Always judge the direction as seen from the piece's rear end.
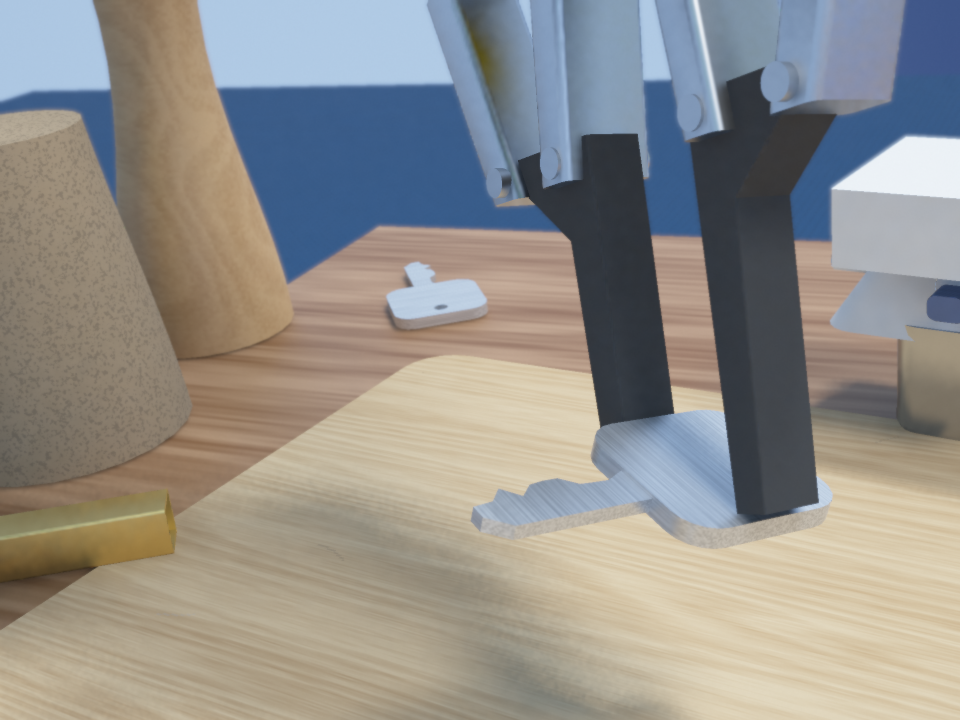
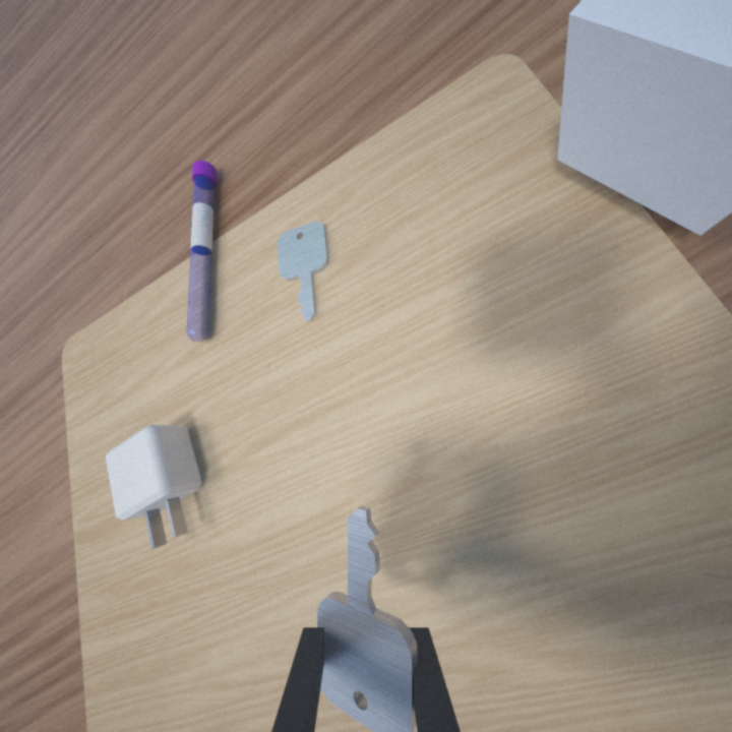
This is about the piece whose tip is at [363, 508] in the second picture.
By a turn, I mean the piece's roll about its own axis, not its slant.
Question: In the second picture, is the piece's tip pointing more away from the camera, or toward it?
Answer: Toward
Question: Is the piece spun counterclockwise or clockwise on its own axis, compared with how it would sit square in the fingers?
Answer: Counterclockwise
